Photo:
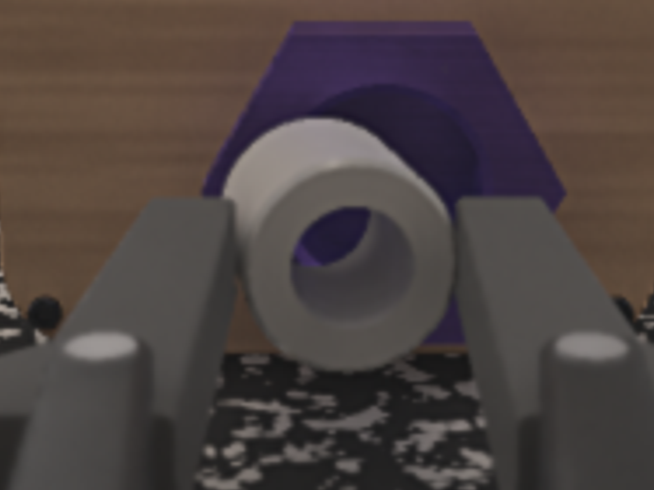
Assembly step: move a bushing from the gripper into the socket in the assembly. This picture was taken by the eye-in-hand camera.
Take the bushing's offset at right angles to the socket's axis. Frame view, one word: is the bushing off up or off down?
down
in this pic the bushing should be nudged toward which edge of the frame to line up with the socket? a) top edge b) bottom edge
a
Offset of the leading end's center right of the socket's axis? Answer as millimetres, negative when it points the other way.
-7.6
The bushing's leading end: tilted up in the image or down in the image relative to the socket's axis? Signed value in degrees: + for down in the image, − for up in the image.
2
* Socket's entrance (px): [383, 192]
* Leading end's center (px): [316, 213]
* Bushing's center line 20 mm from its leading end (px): [347, 259]
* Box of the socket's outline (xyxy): [284, 95, 483, 288]
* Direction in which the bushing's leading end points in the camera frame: [-0.17, -0.16, 0.97]
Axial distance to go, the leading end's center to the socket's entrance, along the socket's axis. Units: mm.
Unclear when looking along the axis: probably 0 to 13 mm. A side view would settle it.
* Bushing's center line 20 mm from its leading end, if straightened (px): [312, 267]
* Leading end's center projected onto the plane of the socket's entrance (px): [317, 200]
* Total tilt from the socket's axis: 10 degrees
